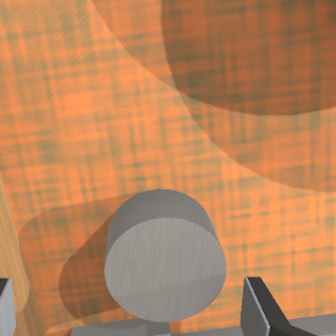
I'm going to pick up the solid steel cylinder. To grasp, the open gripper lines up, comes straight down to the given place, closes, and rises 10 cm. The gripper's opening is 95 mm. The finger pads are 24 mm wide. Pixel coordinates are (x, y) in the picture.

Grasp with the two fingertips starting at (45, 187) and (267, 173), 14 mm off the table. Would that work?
No
